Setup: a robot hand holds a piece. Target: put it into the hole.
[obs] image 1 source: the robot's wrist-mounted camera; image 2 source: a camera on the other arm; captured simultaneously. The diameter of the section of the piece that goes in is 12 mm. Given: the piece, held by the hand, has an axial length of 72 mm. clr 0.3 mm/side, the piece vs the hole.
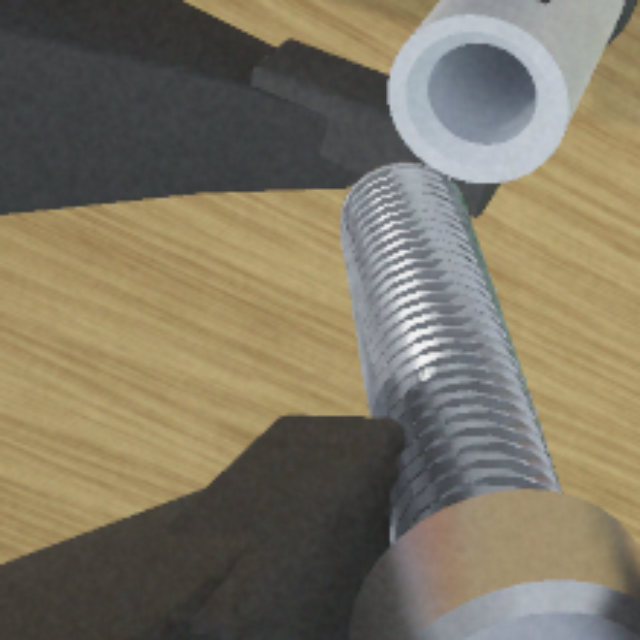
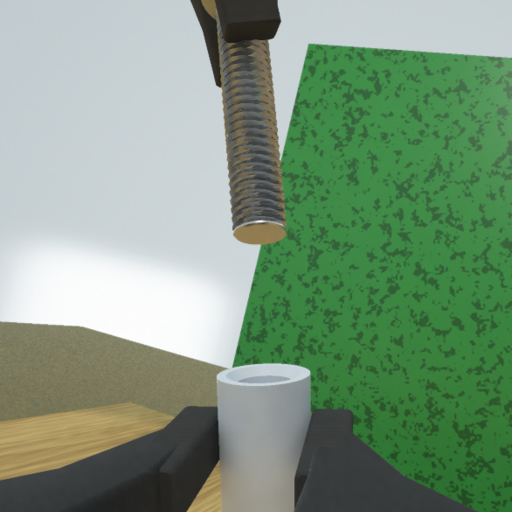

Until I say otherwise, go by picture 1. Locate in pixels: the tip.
(402, 216)
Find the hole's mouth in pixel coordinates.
(478, 101)
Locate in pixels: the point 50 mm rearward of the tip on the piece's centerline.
(476, 509)
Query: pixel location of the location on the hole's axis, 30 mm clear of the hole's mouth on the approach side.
(406, 214)
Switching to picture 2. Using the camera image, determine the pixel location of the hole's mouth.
(264, 373)
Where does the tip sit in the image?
(260, 235)
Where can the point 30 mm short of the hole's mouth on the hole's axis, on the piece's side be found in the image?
(261, 237)
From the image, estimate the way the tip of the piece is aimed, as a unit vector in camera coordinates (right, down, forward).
[0.13, 0.97, -0.22]
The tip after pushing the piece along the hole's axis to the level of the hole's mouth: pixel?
(264, 373)
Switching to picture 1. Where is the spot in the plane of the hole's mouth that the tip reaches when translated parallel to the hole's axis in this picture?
(476, 100)
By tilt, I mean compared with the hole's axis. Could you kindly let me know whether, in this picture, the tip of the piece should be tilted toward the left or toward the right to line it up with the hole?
The tip should be tilted toward the right.
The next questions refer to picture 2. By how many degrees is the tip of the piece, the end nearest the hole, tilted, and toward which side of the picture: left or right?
3° to the right
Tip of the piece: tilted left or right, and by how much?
Right by 3°
